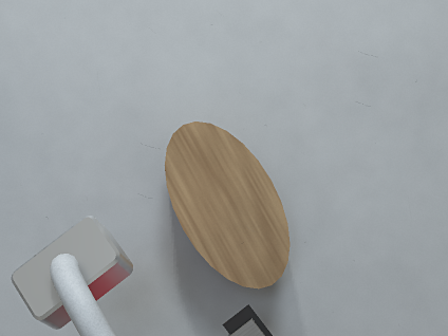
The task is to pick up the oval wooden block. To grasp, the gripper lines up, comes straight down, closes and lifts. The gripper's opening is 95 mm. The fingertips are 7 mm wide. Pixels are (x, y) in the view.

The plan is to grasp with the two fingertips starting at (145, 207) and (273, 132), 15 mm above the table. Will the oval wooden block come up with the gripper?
Yes.
